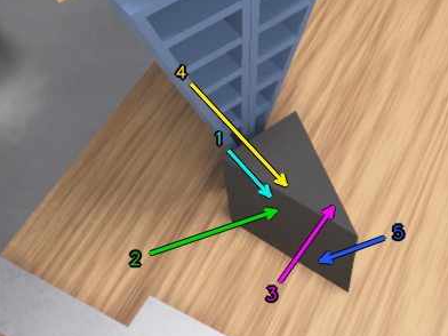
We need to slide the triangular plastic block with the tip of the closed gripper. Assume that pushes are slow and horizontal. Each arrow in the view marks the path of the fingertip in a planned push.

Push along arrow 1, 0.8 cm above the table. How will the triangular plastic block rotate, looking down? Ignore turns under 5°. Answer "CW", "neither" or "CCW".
neither
